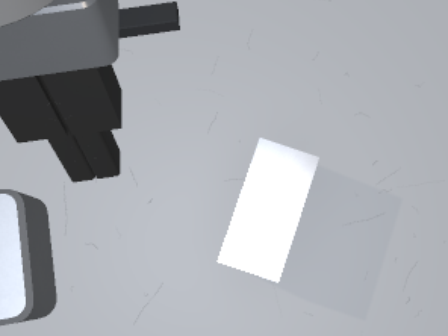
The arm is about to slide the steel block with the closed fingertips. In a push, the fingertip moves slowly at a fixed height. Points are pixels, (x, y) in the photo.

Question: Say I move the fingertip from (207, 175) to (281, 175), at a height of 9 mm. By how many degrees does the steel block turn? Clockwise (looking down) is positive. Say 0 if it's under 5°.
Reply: 37
